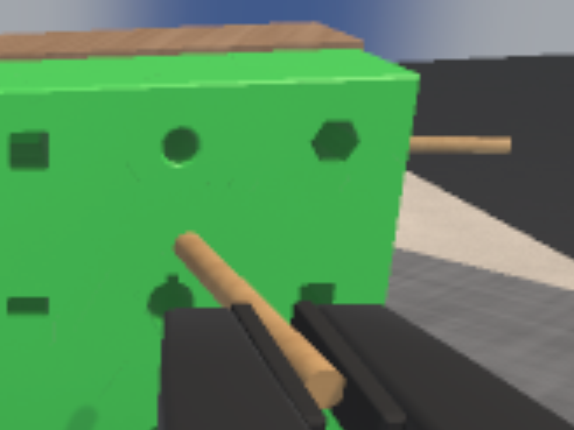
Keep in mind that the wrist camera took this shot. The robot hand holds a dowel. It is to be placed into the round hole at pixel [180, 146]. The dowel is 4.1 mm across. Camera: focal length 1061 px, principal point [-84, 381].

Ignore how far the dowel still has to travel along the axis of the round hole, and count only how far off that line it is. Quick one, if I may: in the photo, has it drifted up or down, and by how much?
Down, 12.3 mm
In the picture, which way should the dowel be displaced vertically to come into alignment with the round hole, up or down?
Up
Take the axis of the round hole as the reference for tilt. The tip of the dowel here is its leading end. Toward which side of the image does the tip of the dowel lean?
Left
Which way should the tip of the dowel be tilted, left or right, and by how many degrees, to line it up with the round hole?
Right, 3 degrees
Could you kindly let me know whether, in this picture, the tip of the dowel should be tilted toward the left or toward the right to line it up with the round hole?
The tip should be tilted toward the right.
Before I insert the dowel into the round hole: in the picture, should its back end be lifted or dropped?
Dropped
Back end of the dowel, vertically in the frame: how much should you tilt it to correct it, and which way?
3°, down
